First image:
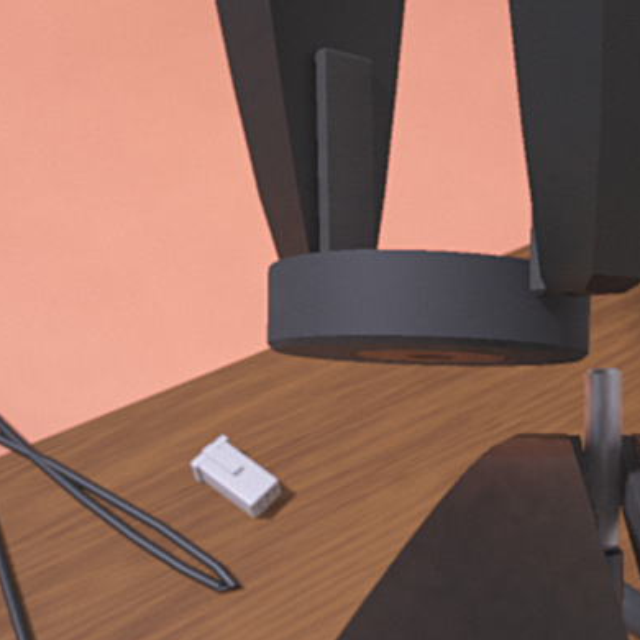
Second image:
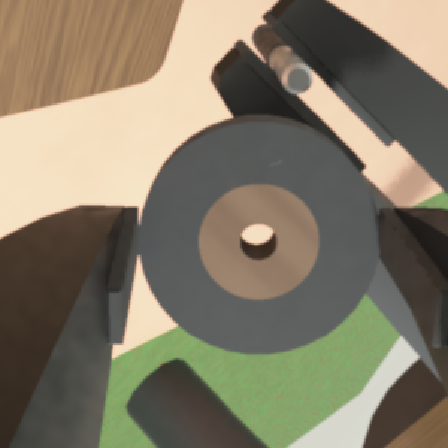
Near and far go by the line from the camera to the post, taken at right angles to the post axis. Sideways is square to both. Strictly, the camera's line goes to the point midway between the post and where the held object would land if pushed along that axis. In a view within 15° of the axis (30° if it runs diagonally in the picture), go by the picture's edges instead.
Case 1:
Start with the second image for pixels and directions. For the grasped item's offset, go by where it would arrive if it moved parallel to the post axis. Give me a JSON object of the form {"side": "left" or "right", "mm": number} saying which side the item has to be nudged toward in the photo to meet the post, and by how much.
{"side": "right", "mm": 15.9}
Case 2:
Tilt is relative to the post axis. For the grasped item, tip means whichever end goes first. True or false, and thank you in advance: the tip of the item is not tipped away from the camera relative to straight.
False
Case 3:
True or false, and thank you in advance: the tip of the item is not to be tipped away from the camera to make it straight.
True
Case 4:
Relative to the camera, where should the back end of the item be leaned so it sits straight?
Away from the camera
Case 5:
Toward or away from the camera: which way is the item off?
Away from the camera
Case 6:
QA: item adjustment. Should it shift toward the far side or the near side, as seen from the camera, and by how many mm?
Near side, 20.9 mm
